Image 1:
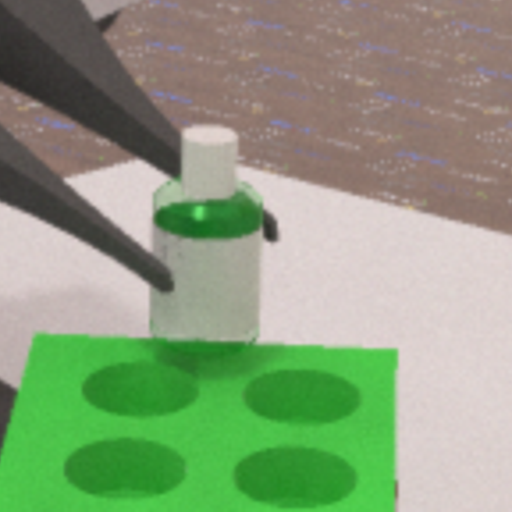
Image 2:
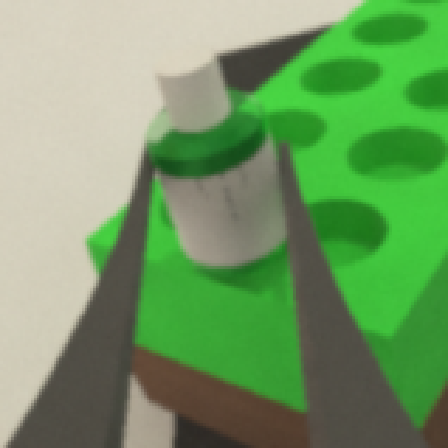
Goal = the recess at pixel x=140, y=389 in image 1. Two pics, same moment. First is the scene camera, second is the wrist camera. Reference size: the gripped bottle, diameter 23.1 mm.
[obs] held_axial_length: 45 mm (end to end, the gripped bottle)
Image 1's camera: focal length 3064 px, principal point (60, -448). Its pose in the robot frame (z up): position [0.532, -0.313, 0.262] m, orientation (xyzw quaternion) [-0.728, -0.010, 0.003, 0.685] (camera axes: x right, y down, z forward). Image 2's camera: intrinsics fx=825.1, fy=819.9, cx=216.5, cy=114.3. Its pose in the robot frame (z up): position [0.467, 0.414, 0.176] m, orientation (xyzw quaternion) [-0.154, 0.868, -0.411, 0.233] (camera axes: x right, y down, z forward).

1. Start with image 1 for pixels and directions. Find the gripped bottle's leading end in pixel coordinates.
(203, 339)
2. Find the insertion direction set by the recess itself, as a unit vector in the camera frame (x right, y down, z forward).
[0.01, 0.98, 0.20]
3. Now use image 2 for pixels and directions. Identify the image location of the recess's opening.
(330, 231)
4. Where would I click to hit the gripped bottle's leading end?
(241, 245)
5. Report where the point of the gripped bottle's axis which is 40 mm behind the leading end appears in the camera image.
(190, 81)
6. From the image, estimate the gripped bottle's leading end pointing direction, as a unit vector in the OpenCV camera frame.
[0.25, 0.83, 0.49]
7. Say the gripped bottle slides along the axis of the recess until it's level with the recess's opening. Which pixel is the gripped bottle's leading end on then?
(245, 261)
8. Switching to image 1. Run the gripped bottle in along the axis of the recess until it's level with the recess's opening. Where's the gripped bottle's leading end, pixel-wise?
(203, 357)
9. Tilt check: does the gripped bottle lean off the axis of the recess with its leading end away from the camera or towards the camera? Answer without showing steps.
Towards
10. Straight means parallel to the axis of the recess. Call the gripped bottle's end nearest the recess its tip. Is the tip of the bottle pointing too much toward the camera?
Yes
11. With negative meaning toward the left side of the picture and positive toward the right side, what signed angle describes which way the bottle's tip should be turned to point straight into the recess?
+1.5°
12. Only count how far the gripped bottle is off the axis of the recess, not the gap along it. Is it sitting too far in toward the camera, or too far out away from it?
Too far out away from it
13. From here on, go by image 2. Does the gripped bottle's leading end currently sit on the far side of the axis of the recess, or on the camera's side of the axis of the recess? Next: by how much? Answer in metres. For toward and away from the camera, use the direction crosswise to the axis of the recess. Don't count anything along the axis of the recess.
Camera's side, 0.0046 m
